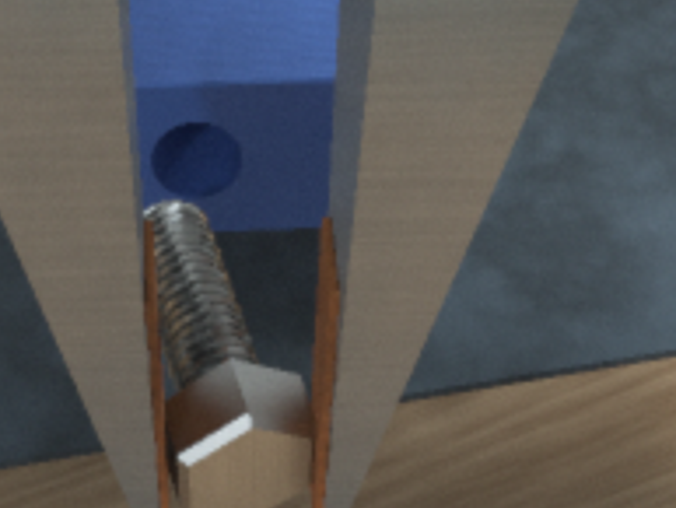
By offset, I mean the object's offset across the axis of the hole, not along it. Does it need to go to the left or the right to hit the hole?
right

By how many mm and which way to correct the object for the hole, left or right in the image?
4 mm right

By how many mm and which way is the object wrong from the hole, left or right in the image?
4 mm left

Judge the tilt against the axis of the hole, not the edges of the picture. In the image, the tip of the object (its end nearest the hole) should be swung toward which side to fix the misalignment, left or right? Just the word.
right
